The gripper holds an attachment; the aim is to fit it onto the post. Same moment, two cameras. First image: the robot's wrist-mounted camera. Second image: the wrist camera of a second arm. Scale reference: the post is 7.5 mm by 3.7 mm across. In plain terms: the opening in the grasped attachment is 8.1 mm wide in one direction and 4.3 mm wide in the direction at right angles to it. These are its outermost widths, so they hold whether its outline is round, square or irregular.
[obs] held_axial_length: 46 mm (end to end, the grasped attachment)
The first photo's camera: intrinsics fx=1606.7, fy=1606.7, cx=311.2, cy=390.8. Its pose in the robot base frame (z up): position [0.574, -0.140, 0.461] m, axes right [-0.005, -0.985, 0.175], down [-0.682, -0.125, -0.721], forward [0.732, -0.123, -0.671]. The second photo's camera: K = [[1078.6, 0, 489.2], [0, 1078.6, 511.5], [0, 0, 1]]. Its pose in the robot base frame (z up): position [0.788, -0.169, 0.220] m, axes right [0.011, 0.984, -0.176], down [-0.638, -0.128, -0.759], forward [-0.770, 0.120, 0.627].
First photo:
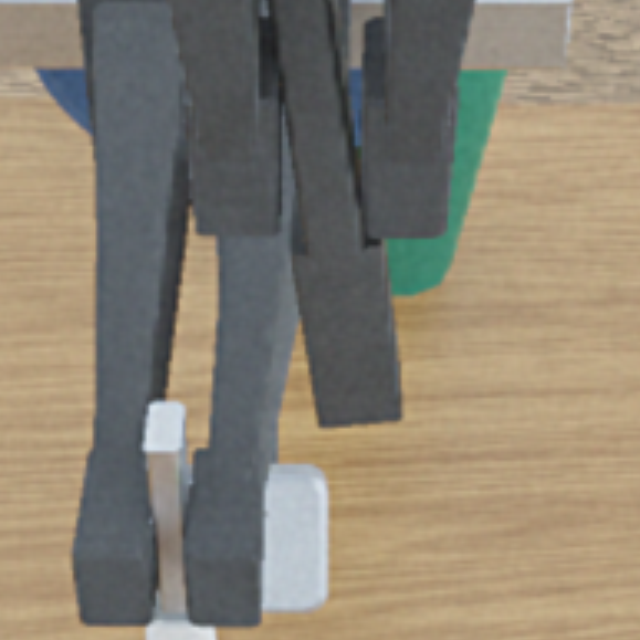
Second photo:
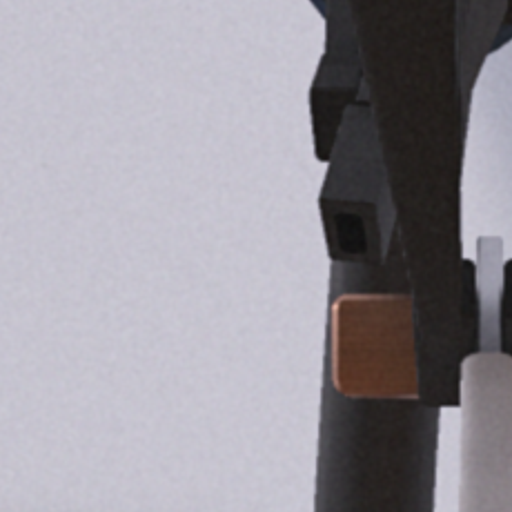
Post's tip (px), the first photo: [164, 426]
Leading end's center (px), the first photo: [360, 392]
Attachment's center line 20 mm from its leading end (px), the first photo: [335, 219]
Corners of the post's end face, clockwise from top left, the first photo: [150, 403], [184, 403], [179, 450], [143, 450]
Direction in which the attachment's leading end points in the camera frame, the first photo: [0.14, 0.83, 0.55]
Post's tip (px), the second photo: [489, 256]
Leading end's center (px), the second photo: [351, 233]
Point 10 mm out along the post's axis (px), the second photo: [489, 211]
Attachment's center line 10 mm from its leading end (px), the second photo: [364, 185]
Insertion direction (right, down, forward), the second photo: [0.00, 0.80, -0.60]
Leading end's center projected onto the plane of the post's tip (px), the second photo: [349, 252]
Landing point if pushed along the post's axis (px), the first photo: [359, 422]
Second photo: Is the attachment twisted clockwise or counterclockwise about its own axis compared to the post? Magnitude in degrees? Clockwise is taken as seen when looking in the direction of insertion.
0.0 degrees
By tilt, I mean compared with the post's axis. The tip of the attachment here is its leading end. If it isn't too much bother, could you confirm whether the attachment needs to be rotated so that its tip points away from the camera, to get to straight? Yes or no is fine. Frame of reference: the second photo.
No
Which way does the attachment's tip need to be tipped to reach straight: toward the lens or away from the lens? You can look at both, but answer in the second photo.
Toward the lens, by 7.0°.
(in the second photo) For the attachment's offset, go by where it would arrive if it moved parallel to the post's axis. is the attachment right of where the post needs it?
no
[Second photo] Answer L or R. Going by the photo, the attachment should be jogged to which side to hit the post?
R
